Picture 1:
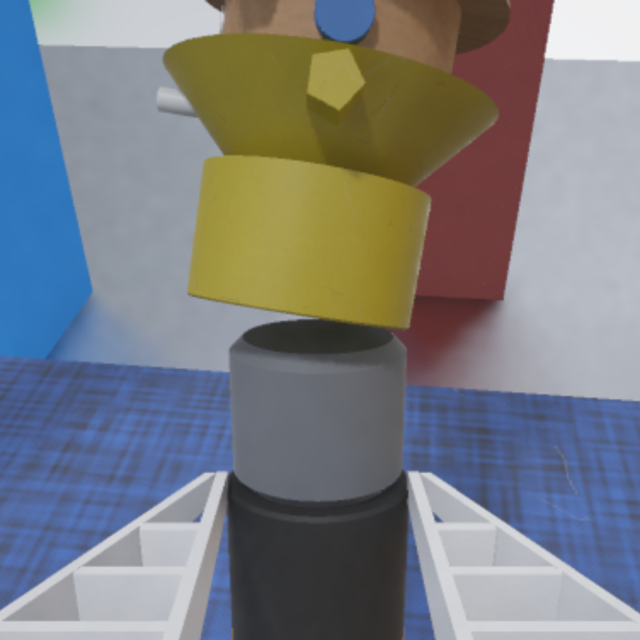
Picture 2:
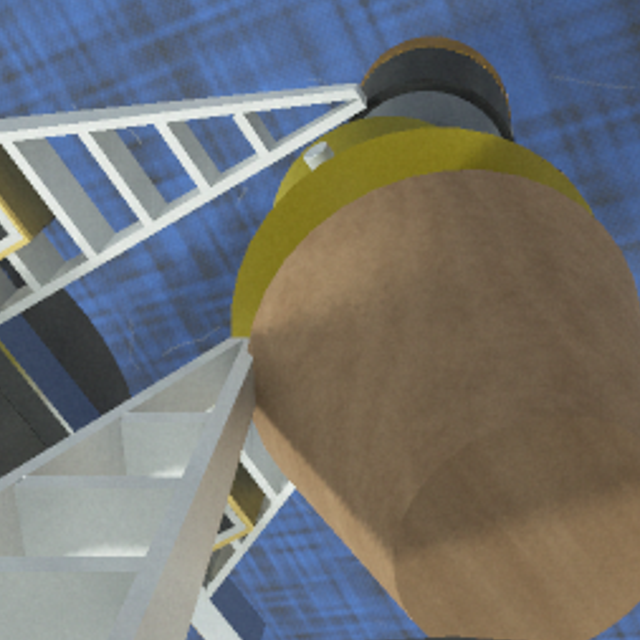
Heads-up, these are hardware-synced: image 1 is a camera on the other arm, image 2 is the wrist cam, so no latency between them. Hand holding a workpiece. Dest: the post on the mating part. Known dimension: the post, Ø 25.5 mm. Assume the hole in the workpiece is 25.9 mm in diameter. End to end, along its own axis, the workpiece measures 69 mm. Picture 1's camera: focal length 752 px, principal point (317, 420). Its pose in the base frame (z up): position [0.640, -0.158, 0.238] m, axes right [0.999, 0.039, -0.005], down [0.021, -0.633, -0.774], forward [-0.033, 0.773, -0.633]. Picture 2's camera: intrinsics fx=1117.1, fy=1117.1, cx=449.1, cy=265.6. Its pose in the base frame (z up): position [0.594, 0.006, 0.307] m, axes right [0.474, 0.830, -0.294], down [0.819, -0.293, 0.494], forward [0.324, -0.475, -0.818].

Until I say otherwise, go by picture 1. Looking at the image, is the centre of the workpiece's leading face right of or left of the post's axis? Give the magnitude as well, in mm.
Left, 2.7 mm
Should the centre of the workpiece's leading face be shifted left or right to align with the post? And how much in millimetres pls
Right, 2.7 mm
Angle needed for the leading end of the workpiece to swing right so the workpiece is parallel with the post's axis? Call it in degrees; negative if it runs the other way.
9.1
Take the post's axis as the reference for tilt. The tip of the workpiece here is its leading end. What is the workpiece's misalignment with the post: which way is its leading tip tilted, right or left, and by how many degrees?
Left, 9.1 degrees
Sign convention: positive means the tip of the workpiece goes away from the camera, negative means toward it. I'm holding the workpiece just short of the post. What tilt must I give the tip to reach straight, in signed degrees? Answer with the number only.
10.3
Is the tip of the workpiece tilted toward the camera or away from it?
toward
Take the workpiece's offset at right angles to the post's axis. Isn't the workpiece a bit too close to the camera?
Yes
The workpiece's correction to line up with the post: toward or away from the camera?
Away
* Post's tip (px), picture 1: (317, 334)
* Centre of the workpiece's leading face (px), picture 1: (298, 312)
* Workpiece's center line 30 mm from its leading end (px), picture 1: (333, 79)
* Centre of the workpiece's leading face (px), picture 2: (384, 224)
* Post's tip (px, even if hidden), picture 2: (423, 214)
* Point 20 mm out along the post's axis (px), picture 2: (419, 267)
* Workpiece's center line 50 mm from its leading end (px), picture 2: (477, 416)
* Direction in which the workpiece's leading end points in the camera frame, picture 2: [-0.23, -0.39, 0.89]
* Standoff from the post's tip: 4.2 mm
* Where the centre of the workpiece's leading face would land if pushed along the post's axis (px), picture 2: (386, 214)
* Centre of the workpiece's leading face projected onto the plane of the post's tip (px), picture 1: (298, 342)
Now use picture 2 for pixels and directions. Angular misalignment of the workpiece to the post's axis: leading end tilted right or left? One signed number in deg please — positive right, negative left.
-13.6
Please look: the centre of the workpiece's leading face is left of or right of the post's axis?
Left
